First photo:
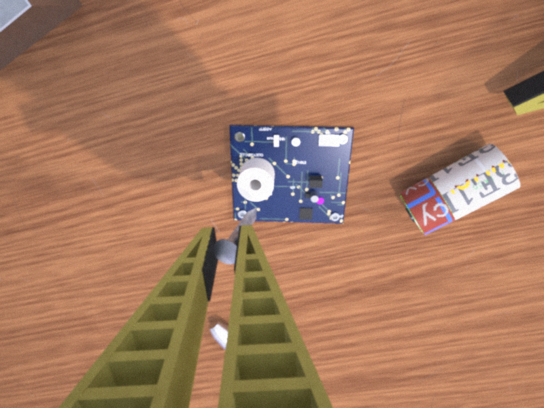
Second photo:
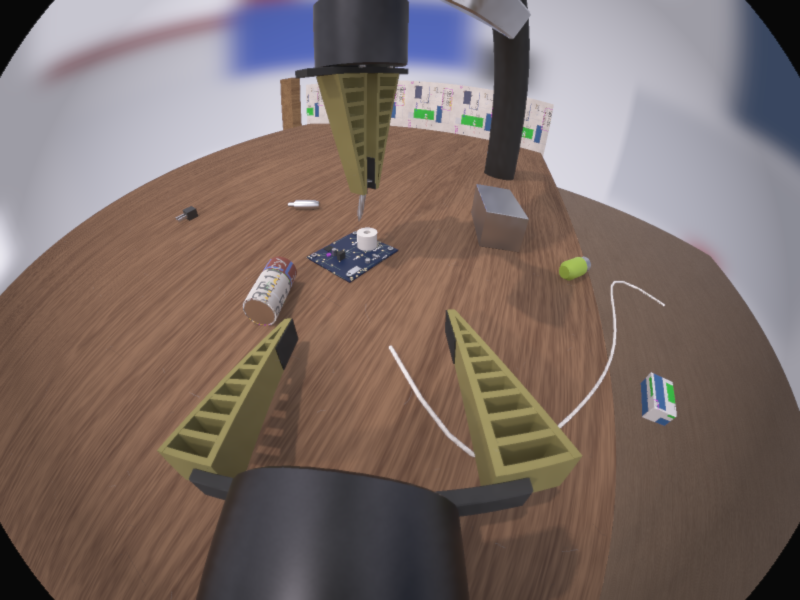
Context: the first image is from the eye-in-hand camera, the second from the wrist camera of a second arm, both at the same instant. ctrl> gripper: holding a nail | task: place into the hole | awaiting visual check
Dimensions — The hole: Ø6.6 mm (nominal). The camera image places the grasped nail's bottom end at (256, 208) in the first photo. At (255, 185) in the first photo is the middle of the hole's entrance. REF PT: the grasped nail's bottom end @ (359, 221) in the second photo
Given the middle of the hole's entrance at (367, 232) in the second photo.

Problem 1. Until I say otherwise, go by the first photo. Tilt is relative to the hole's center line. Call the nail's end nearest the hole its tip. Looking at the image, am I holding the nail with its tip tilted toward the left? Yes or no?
No
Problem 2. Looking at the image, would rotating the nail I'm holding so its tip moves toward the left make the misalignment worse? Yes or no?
No
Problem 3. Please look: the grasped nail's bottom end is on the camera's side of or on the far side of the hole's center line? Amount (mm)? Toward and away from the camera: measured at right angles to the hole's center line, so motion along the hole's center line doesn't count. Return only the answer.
9 mm to the far side
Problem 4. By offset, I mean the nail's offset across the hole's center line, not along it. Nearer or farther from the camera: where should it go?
nearer
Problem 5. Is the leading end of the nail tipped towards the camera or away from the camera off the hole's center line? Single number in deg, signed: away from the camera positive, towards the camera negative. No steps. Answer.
-3
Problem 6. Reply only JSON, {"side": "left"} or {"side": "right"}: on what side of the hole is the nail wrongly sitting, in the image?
{"side": "right"}
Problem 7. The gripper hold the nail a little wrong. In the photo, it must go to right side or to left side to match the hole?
Left side
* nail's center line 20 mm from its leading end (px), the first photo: (242, 228)
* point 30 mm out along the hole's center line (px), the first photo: (249, 213)
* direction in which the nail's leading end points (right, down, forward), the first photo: [0.28, -0.46, 0.85]
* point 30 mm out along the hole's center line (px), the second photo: (366, 202)
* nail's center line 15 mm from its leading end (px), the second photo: (361, 206)
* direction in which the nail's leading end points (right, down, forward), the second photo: [-0.19, 0.85, 0.50]
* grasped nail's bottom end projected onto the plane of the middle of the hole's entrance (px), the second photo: (359, 229)
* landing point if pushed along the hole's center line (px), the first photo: (257, 200)
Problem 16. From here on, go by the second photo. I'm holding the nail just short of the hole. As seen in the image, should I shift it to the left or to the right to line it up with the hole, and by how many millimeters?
To the right, 7 mm
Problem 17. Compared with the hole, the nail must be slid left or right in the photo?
Right
